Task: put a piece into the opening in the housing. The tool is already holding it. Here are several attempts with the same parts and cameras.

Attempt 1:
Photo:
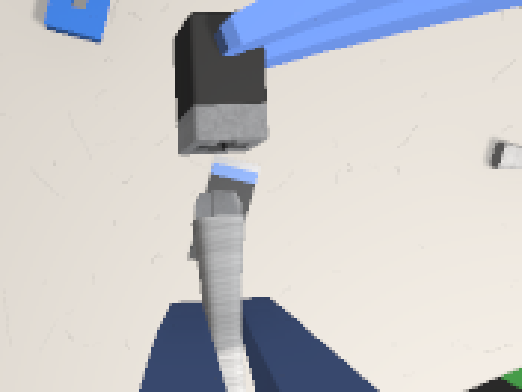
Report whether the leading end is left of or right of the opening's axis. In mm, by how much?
Left, 1.5 mm
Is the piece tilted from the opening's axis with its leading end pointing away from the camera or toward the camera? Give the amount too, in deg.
0 deg

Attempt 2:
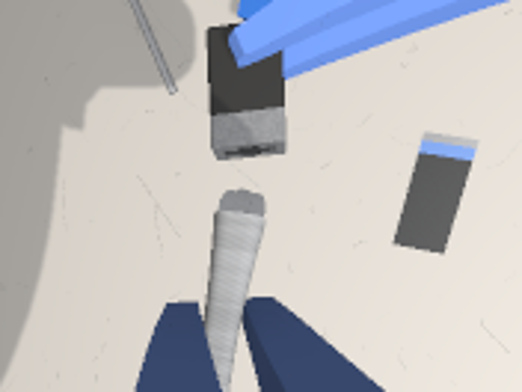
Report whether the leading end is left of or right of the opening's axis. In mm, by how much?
Left, 1.4 mm
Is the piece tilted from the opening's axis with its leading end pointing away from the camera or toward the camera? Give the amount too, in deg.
Away, 5 deg

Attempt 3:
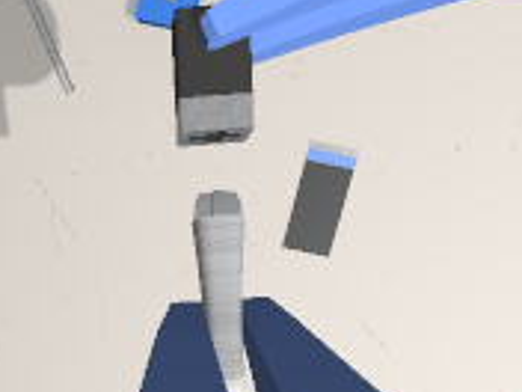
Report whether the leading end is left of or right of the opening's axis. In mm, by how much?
0.0 mm
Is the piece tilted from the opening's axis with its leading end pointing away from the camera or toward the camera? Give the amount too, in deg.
0 deg
